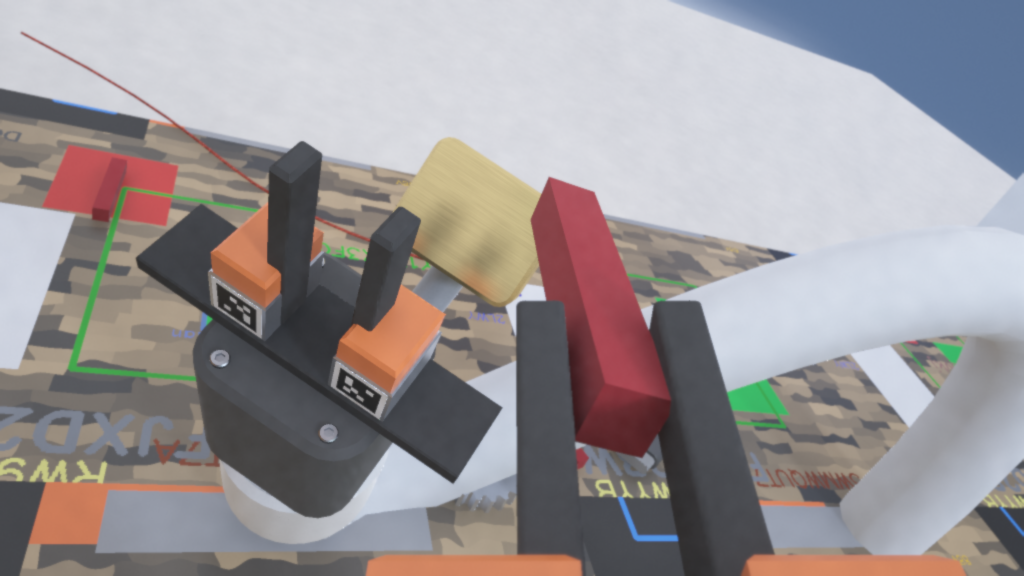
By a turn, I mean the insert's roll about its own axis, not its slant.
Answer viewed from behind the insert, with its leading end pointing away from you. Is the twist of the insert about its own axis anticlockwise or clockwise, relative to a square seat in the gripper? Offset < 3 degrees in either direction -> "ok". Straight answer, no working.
clockwise
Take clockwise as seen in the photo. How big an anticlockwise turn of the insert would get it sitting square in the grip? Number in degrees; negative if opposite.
21
